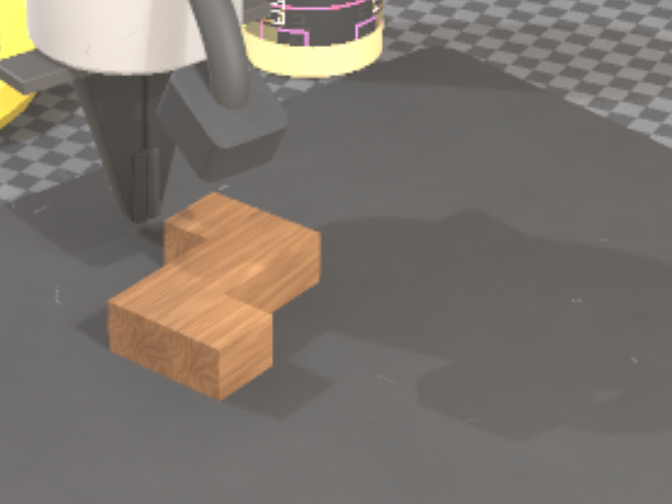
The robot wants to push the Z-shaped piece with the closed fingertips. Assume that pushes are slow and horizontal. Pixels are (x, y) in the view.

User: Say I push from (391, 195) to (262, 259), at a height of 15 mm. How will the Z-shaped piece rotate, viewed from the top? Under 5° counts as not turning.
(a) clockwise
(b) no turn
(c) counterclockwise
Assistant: b
